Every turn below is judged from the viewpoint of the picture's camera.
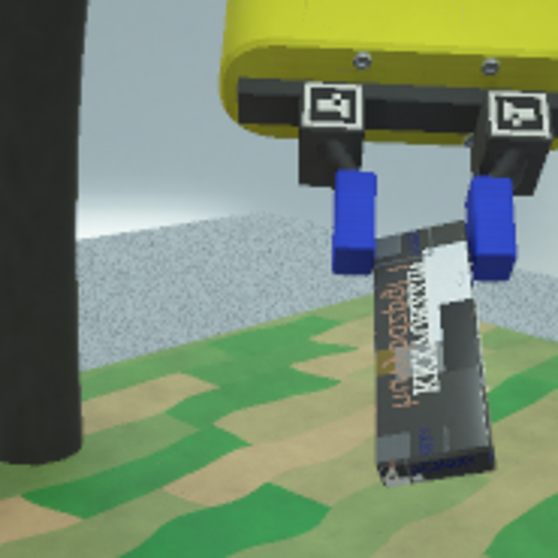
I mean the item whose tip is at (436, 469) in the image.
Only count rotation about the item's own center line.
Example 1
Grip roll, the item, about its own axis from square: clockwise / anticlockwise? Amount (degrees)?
anticlockwise, 18 degrees
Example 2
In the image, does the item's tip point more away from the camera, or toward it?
toward
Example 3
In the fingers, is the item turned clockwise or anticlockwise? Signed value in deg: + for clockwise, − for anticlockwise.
-18
